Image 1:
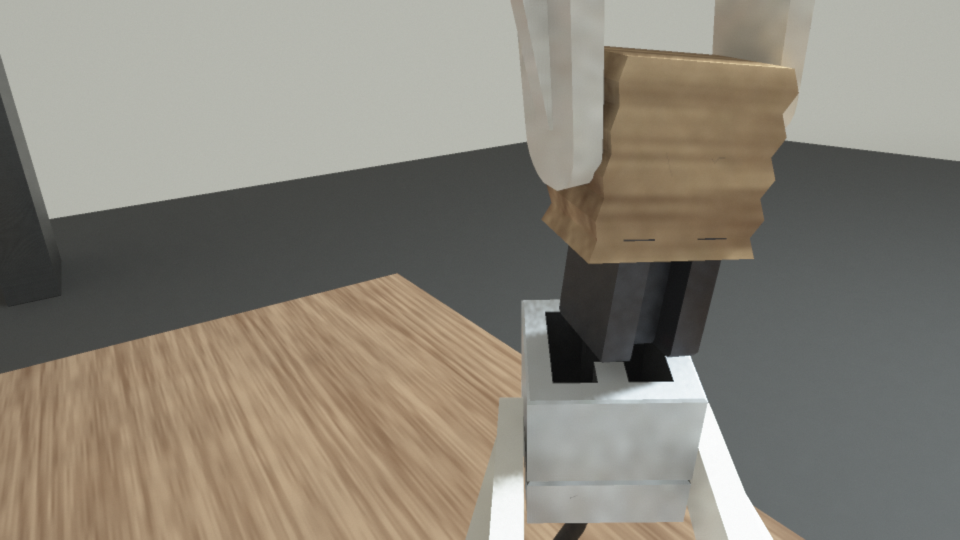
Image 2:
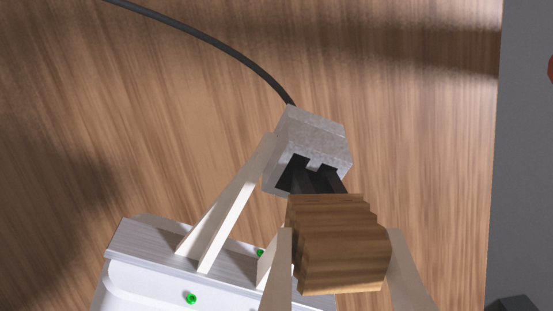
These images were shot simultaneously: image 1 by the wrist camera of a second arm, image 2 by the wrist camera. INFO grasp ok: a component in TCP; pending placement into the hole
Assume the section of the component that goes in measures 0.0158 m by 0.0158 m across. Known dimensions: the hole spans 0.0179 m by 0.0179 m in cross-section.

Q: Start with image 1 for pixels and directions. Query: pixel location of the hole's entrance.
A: (604, 344)

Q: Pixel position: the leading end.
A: (624, 333)

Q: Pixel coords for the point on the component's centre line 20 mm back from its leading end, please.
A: (648, 211)

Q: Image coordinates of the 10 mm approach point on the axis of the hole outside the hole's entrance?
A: (609, 292)

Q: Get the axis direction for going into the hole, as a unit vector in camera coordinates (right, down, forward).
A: [0.03, 0.85, 0.53]

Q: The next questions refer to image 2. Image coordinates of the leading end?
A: (311, 187)

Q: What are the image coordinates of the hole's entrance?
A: (305, 178)

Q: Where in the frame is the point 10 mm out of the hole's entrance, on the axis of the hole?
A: (307, 196)

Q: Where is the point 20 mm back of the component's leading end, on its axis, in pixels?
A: (325, 222)

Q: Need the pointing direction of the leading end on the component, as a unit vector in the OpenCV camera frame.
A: [-0.17, -0.49, 0.86]

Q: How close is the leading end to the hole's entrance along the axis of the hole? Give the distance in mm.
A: 3.0 mm

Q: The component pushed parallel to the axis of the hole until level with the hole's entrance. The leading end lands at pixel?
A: (310, 182)

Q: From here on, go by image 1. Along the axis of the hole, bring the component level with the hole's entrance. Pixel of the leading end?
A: (622, 348)

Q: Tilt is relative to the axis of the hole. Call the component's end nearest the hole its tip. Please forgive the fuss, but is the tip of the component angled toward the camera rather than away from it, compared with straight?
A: Yes

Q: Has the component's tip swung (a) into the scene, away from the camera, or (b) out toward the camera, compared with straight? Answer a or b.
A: b

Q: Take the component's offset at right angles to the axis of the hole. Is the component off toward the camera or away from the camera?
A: toward the camera

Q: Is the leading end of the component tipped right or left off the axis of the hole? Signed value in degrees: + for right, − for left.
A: -5

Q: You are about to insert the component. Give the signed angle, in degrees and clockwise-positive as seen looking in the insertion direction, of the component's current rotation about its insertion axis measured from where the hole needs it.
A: -17°

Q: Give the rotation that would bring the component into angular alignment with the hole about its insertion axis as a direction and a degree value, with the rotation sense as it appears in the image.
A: clockwise 17 deg

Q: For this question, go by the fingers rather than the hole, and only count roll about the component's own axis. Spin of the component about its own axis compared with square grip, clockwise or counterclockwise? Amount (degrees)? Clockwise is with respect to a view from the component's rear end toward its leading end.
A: 7 deg clockwise

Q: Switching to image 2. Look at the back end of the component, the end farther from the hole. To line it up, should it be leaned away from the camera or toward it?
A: Away
